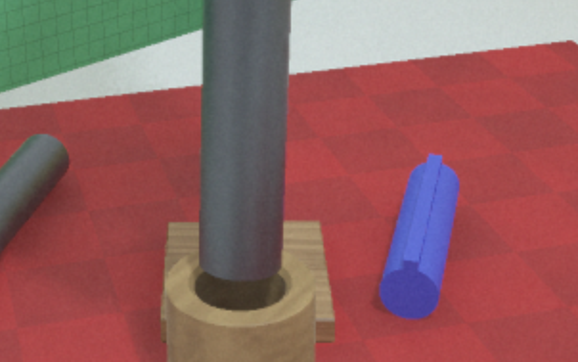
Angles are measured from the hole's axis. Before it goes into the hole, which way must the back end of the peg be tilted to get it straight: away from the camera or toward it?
The back end must be tilted 7° toward the camera.
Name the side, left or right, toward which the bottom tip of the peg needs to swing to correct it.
right
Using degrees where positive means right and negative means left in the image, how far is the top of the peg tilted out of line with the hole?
2°
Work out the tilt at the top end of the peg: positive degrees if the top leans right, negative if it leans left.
+2°
